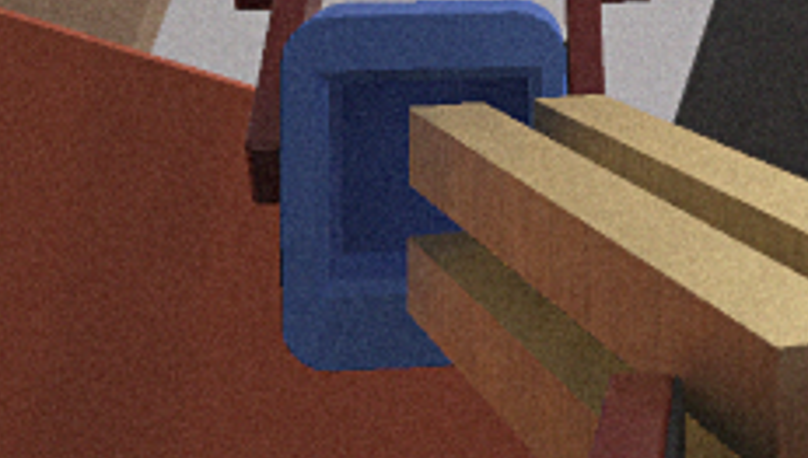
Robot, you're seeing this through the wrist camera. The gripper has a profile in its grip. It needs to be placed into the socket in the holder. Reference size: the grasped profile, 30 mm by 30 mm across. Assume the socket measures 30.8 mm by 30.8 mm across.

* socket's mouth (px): (429, 180)
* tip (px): (508, 200)
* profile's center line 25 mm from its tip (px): (560, 237)
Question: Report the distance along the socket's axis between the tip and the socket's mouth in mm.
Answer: Hard to tell from nearly end-on: about 0 to 22 mm. A look from the side would settle it.
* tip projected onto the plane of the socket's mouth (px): (509, 185)
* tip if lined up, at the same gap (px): (424, 195)
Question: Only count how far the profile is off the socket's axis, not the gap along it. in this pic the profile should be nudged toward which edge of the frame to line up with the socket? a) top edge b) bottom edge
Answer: a
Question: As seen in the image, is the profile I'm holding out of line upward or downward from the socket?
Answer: downward
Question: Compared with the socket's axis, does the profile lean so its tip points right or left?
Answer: left
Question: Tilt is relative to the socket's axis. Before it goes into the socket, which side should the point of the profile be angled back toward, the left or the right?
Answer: It should be angled back toward the right.
